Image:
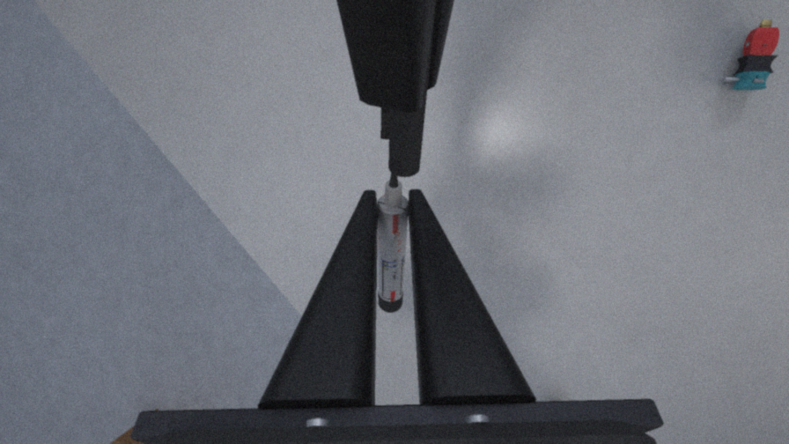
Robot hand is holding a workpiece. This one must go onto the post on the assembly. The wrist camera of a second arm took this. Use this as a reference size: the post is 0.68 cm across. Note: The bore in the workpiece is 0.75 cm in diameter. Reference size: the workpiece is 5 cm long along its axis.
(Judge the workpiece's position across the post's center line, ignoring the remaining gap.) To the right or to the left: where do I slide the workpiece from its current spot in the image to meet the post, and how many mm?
To the left, 3 mm
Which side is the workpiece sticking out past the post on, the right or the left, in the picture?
right
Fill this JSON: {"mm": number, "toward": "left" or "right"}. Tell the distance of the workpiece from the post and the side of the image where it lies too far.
{"mm": 3, "toward": "right"}
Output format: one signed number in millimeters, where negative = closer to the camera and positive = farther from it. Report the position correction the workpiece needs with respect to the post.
11
